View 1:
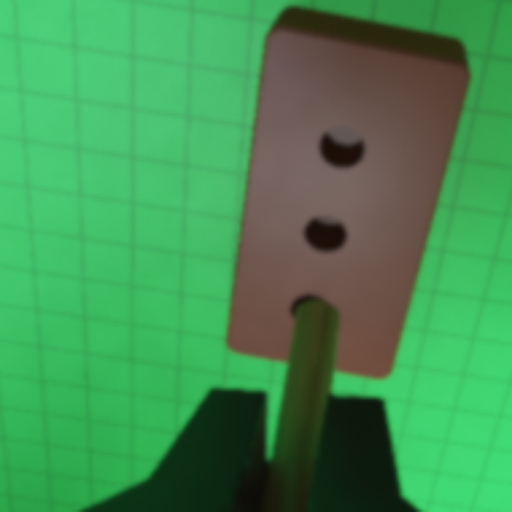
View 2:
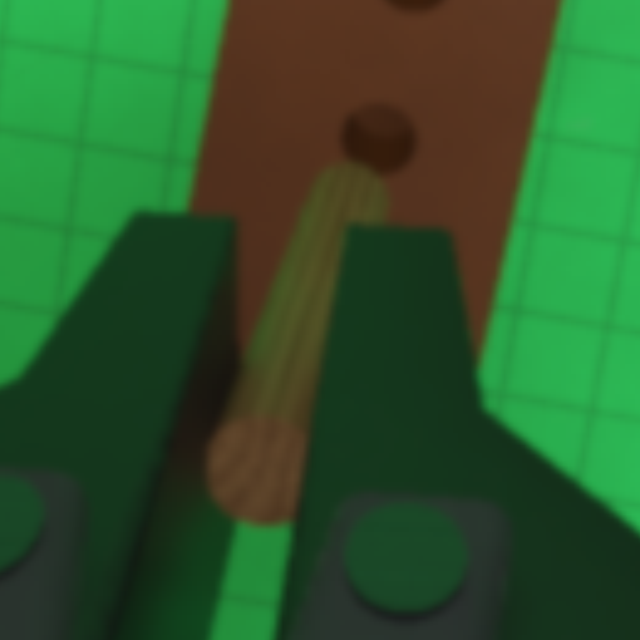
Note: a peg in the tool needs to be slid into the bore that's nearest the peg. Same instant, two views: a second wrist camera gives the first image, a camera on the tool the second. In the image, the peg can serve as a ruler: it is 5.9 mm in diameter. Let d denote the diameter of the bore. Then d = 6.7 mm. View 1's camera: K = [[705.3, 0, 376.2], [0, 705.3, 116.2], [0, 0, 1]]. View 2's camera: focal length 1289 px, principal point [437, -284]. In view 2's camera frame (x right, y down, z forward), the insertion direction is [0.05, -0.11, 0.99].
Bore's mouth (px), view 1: [325, 234]
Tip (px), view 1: [318, 316]
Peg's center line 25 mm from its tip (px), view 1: [293, 491]
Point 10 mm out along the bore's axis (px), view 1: [316, 275]
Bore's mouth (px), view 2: [378, 139]
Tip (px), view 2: [349, 201]
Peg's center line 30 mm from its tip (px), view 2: [267, 456]
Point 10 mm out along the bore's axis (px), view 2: [367, 194]
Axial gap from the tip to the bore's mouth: 16 mm
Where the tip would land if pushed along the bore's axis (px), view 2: [369, 113]
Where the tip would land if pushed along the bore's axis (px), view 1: [331, 247]
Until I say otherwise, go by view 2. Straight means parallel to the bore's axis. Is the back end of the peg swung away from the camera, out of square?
No
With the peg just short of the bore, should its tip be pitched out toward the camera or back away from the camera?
Out toward the camera
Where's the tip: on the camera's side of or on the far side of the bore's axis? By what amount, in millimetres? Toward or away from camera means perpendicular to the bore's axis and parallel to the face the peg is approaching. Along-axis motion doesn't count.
Camera's side, 2 mm
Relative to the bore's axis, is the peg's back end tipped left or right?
Left
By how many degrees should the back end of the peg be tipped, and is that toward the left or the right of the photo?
2°, toward the right.
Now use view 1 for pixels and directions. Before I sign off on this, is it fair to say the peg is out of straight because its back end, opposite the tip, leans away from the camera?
Yes
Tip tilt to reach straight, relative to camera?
2° away from the camera.
